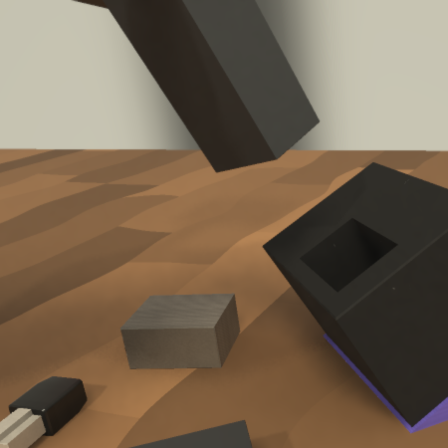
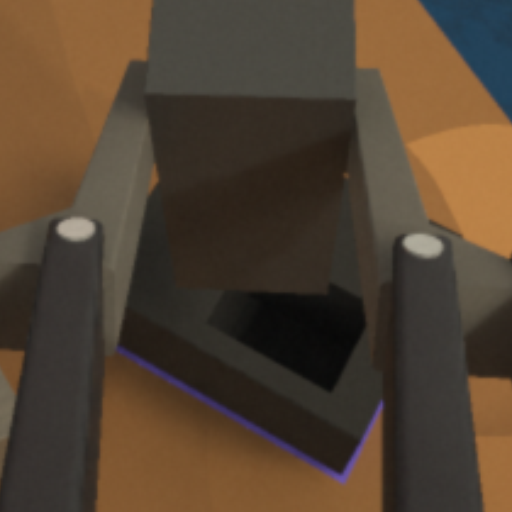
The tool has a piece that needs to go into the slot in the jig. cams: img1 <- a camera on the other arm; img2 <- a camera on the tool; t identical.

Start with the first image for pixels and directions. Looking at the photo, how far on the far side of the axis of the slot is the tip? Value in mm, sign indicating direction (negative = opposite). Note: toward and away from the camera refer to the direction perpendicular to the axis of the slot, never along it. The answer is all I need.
10
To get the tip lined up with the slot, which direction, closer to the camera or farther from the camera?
closer
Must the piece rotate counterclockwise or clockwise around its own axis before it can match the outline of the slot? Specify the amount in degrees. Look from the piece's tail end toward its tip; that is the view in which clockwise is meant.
clockwise, 26.6°
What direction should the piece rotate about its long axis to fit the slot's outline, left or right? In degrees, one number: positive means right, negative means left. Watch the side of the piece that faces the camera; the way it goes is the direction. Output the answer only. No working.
-26.6
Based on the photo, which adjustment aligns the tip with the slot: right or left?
right
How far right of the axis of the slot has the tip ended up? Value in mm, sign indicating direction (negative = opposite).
-3
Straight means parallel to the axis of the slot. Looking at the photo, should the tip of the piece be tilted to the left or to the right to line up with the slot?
To the right.
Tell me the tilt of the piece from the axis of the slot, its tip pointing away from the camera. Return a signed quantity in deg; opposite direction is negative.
-3.2
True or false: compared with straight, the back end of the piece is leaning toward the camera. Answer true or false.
false
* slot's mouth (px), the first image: (345, 251)
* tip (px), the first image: (266, 148)
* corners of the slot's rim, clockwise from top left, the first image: (299, 258), (352, 217), (398, 244), (337, 292)
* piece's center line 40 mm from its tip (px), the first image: (192, 24)
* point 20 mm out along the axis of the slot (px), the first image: (315, 204)
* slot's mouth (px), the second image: (290, 314)
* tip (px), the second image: (252, 243)
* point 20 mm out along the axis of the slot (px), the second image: (295, 290)
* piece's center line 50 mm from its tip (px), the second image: (252, 130)
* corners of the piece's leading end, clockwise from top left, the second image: (182, 195), (326, 200), (327, 294), (176, 288)
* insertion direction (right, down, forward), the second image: [0.06, 0.46, 0.89]
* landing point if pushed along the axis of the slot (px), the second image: (250, 298)
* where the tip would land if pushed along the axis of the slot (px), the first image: (330, 245)
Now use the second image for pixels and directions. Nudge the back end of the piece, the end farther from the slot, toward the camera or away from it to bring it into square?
Toward the camera
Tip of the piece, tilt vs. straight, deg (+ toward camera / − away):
3.6°
